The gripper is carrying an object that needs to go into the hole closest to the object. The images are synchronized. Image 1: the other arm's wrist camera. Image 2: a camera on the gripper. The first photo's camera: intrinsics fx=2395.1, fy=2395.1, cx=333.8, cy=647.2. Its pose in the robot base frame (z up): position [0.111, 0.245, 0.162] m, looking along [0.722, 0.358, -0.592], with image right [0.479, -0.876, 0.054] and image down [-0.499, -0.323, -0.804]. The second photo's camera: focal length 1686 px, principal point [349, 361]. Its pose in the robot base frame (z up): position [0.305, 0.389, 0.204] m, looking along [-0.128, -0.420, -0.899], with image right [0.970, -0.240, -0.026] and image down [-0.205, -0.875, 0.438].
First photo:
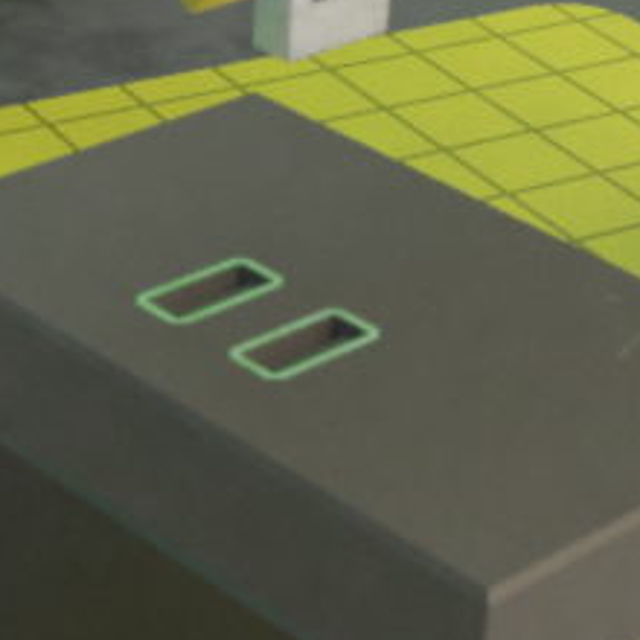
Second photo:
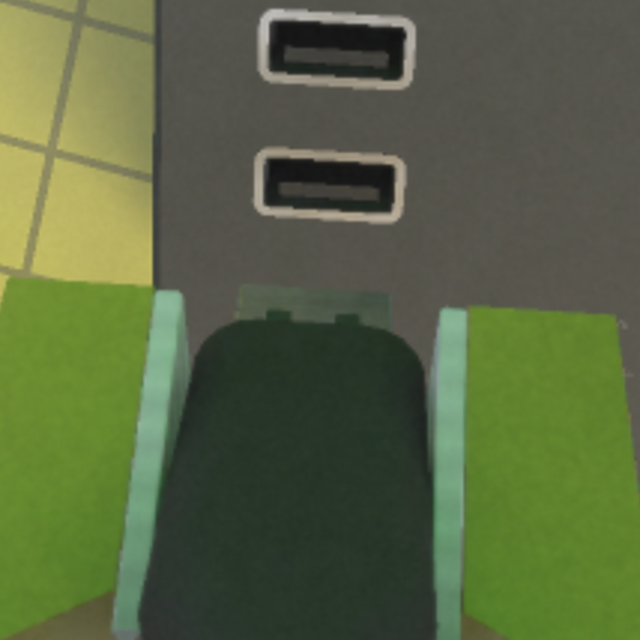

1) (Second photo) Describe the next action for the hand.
It's lined up and straight, so slide it straight in.
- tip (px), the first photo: [320, 40]
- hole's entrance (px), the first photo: [305, 343]
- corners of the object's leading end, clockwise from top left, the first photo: [251, 47], [351, 16], [388, 32], [287, 64]
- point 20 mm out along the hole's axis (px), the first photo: [315, 145]
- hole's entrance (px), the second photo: [329, 185]
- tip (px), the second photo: [314, 312]
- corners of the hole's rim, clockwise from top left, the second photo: [264, 155], [396, 164], [393, 214], [262, 206]
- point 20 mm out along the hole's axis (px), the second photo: [320, 266]
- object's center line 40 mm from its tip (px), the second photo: [290, 597]
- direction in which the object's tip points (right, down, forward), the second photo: [0.02, -0.44, 0.90]
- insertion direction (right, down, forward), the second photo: [0.03, -0.44, 0.90]
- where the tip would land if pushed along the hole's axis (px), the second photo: [328, 185]
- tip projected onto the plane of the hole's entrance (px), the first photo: [304, 343]
